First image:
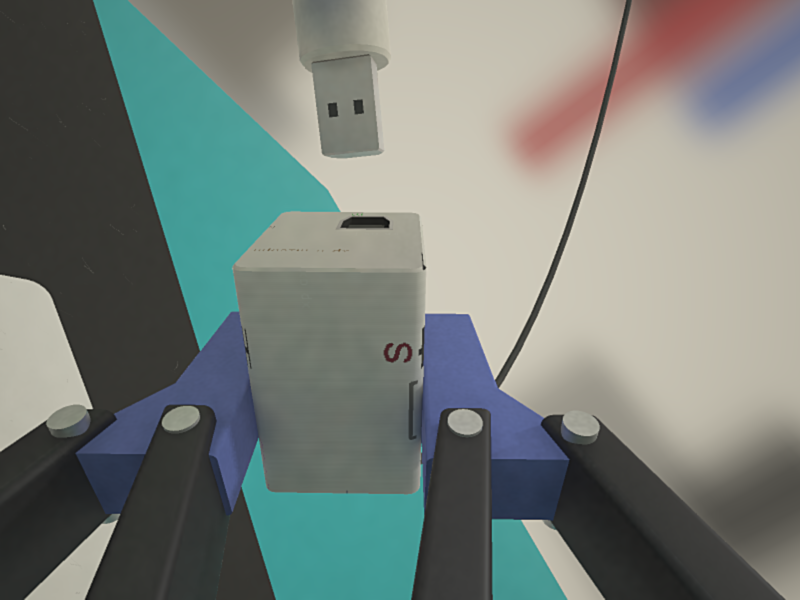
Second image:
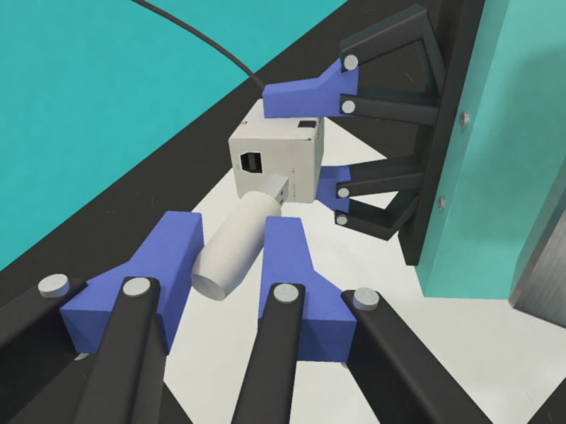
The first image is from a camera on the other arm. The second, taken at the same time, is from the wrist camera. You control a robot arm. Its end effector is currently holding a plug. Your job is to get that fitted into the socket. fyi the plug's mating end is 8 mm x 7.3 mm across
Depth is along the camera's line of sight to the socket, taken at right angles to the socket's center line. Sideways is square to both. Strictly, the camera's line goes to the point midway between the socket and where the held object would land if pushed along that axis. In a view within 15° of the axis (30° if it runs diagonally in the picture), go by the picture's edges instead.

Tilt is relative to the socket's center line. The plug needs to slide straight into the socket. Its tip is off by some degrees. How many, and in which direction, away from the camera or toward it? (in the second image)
11 degrees, toward the camera.

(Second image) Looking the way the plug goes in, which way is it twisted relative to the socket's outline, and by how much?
Clockwise, 6°

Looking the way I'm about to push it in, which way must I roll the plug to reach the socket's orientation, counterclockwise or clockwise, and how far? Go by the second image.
Counterclockwise, 6°.

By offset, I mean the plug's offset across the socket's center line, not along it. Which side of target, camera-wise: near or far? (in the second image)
Near.

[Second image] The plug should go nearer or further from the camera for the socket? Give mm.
Further, 5.6 mm.

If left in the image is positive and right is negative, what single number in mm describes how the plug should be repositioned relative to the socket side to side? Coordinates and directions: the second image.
+11.5 mm

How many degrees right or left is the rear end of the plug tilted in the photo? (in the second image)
9° left.
